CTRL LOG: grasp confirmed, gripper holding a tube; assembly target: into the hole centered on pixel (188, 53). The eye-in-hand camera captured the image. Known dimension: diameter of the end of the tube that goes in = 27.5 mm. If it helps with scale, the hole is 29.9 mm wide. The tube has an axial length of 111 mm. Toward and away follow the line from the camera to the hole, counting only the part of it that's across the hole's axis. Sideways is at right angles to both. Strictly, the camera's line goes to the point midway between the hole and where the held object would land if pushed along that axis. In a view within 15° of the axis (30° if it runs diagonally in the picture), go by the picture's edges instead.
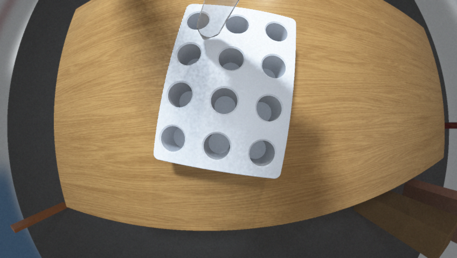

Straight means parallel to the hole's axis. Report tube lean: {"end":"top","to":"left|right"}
{"end":"top","to":"right"}
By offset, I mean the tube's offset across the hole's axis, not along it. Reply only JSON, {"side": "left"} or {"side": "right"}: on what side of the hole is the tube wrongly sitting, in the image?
{"side": "right"}
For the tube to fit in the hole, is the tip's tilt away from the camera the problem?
Yes
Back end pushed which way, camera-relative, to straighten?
Away from the camera.
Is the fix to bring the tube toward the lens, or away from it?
Toward the lens, 11 mm.
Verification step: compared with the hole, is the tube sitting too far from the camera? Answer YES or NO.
YES
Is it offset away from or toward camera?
Away
